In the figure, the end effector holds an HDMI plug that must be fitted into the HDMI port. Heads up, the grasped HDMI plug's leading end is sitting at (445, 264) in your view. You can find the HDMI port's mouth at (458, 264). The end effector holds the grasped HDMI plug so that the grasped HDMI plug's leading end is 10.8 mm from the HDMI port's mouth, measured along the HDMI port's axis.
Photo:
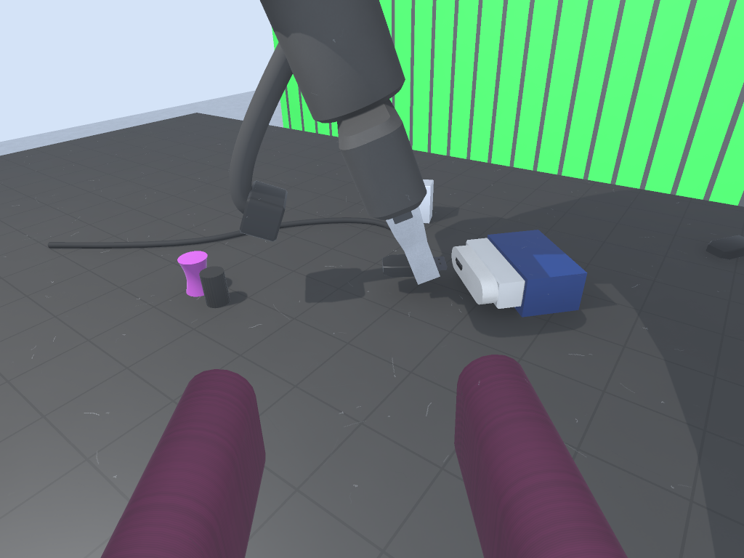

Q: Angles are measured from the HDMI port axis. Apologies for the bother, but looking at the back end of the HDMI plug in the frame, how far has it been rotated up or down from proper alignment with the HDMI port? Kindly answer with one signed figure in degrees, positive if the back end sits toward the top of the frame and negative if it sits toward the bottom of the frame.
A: +4°

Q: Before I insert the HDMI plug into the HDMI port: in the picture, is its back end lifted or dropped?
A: Lifted

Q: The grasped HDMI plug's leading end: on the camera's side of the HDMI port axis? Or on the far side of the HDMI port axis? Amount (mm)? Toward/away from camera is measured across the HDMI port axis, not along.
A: Can't tell exactly from this view: probably between 4 mm to the camera's side and 6 mm to the far side. A closer look or another angle would help.

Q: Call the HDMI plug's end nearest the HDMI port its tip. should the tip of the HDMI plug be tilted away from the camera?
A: yes

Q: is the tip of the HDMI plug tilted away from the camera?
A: no
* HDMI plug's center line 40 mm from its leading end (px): (388, 265)
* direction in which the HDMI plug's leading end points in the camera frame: [1.00, -0.03, 0.01]
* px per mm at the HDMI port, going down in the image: 1.4
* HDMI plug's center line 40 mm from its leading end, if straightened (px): (389, 270)
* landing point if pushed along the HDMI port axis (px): (460, 262)
